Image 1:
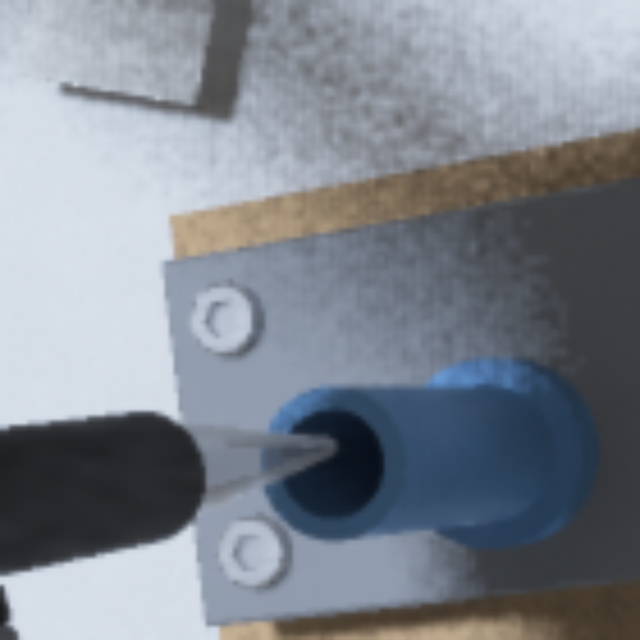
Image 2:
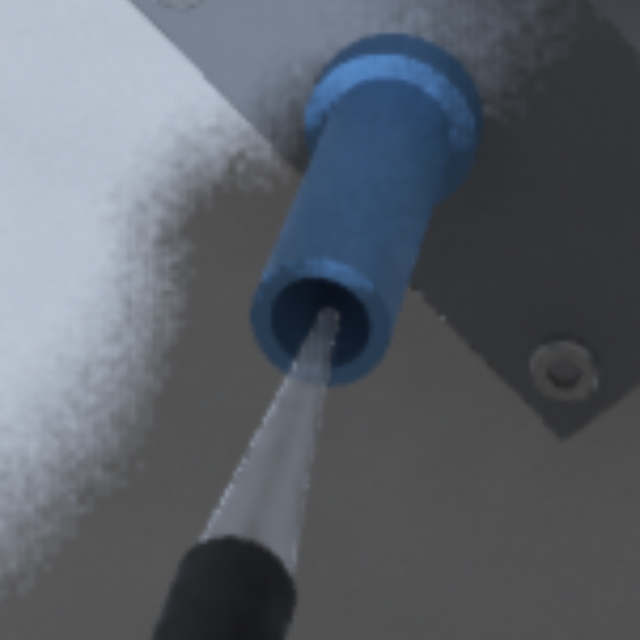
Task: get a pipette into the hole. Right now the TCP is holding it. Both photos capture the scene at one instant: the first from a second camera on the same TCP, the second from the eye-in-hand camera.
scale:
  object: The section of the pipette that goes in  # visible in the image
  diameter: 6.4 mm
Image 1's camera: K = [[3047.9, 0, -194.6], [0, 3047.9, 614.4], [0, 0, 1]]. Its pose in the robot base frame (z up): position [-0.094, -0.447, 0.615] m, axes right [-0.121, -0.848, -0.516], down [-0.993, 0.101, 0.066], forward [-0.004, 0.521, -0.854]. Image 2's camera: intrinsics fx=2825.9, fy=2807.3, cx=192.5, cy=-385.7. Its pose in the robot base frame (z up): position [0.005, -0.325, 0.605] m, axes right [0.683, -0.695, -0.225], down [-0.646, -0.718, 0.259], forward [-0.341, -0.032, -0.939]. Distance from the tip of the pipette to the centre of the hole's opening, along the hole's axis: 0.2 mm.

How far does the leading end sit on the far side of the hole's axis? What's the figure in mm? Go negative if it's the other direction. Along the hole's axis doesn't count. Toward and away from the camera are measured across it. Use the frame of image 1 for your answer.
0.2

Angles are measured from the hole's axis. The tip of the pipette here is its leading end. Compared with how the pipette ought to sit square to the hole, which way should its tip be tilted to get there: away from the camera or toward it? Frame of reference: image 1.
Toward it

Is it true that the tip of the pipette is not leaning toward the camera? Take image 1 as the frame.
Yes

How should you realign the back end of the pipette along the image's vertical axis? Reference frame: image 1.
Tilt it up

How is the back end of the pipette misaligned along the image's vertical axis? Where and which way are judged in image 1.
Tilted down

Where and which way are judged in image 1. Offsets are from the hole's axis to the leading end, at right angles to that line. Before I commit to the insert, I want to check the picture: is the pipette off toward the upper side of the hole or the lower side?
It's off toward the upper side in the picture.

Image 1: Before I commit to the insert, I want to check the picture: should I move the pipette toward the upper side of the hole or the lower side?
Move it toward the lower side in the picture.
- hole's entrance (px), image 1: x=331, y=463
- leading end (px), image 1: x=327, y=447
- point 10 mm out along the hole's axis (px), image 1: x=272, y=467
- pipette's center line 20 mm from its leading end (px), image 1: x=215, y=465
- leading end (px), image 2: x=329, y=314
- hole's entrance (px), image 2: x=320, y=322
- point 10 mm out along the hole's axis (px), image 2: x=293, y=396
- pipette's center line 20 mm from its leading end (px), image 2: x=272, y=482
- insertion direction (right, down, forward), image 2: [0.22, -0.26, 0.94]
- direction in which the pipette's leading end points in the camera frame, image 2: [0.23, -0.31, 0.92]
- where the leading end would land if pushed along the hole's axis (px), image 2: x=330, y=313
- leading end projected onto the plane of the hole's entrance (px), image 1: x=328, y=447
